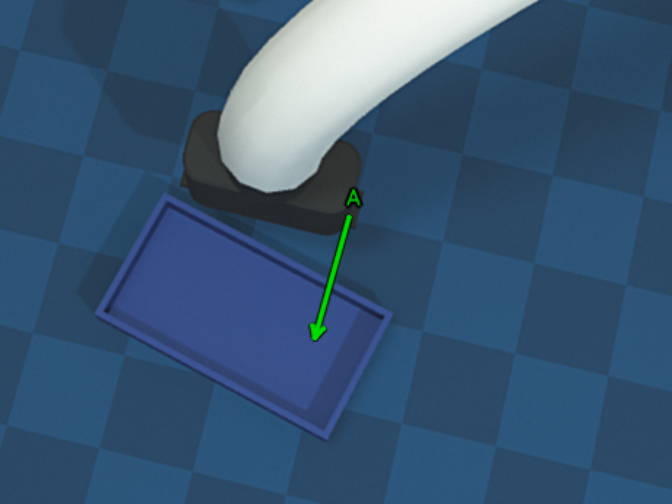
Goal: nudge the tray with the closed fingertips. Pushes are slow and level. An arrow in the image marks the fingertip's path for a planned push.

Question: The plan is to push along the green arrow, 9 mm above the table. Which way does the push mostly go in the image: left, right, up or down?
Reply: down

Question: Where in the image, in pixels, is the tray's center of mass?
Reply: (244, 317)

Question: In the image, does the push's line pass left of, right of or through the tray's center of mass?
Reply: Right of it

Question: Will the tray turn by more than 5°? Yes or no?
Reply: Yes
